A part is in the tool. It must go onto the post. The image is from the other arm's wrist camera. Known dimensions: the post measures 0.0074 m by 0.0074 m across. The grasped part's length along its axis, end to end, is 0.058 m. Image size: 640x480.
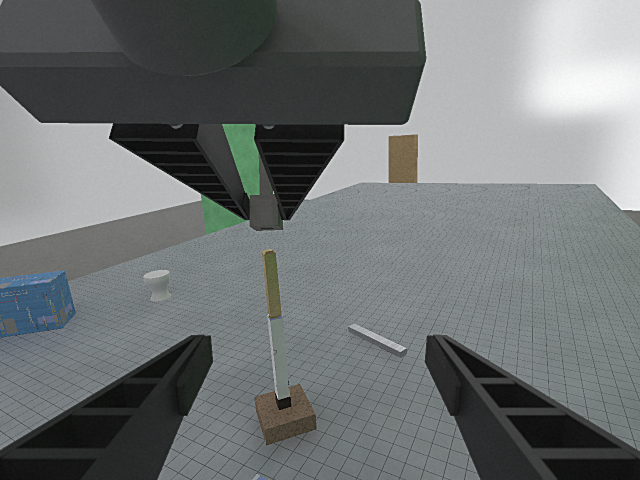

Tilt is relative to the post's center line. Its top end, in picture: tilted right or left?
right

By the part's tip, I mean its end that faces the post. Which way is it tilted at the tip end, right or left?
left

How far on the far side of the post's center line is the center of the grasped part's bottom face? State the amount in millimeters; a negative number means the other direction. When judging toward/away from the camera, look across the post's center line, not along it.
-2

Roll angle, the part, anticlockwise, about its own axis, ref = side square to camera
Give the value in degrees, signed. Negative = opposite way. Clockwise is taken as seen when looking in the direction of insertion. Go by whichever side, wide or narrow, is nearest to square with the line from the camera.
-11

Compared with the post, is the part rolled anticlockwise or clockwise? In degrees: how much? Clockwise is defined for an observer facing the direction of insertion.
23 degrees clockwise

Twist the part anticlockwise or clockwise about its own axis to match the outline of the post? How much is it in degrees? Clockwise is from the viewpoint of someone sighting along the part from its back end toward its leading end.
23 degrees anticlockwise

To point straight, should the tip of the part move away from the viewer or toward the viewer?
away

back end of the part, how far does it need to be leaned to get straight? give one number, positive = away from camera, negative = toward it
-22°

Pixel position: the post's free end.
(268, 250)

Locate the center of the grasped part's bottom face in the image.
(267, 228)

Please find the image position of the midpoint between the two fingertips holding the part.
(267, 214)

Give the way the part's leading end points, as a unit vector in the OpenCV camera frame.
[0.03, 0.99, -0.12]

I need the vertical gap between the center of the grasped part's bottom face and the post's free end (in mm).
14

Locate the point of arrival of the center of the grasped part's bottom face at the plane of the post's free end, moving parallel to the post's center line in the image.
(269, 251)

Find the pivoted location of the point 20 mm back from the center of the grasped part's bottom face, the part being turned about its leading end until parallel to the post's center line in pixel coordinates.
(263, 195)

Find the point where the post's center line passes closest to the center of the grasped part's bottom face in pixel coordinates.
(266, 227)
